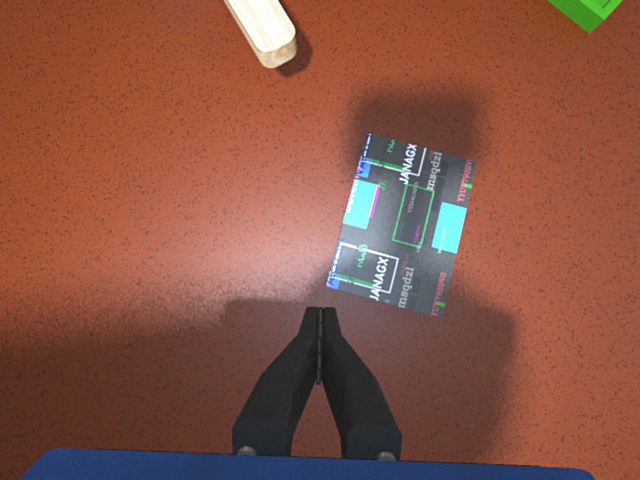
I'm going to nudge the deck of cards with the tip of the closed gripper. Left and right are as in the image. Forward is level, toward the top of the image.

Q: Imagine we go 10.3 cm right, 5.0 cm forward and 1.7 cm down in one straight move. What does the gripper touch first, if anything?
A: Nothing
